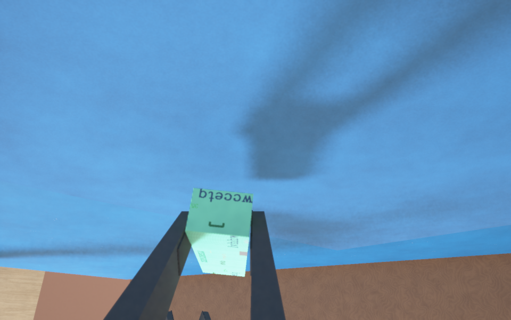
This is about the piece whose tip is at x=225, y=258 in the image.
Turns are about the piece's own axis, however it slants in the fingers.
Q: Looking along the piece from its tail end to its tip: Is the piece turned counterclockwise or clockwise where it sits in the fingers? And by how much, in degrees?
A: clockwise, 5°

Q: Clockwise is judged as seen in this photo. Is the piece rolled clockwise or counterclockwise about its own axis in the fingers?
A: clockwise
